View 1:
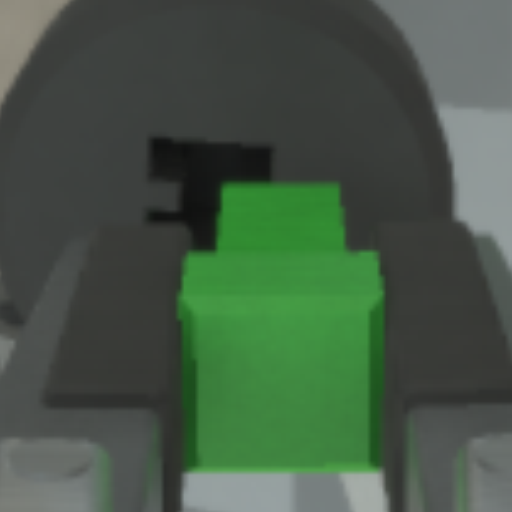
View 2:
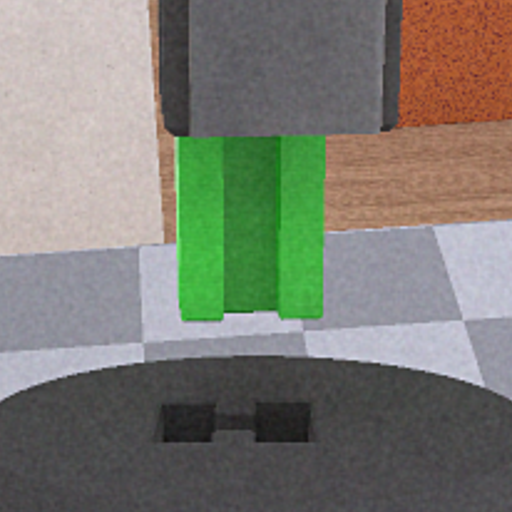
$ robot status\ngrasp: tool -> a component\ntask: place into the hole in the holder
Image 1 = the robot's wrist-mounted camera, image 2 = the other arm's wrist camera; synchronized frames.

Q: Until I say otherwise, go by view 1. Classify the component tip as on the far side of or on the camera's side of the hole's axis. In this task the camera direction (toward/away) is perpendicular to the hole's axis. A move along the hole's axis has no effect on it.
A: far side

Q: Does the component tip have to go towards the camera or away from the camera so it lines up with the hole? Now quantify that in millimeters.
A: 1 mm towards

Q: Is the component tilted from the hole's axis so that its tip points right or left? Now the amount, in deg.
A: 0°

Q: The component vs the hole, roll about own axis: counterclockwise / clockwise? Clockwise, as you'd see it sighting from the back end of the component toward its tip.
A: counterclockwise

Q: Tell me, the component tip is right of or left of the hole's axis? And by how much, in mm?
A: 7 mm right

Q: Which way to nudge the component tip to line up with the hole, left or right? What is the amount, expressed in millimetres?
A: 7 mm left

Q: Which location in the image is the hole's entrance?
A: (207, 199)

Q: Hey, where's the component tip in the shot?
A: (281, 237)

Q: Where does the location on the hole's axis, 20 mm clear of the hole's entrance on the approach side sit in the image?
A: (198, 275)

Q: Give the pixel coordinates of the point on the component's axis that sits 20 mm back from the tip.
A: (282, 321)

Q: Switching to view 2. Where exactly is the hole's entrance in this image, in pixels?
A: (234, 419)

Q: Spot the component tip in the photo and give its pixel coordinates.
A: (246, 308)

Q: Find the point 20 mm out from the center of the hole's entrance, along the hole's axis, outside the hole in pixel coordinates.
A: (232, 125)

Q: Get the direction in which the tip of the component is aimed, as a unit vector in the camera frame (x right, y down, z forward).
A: [0.02, 0.95, 0.31]

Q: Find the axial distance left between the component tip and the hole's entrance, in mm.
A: 7

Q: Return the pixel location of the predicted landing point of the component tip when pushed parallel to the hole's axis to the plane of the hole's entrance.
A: (246, 395)

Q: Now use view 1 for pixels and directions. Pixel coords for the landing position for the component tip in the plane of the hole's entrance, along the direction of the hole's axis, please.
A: (281, 213)
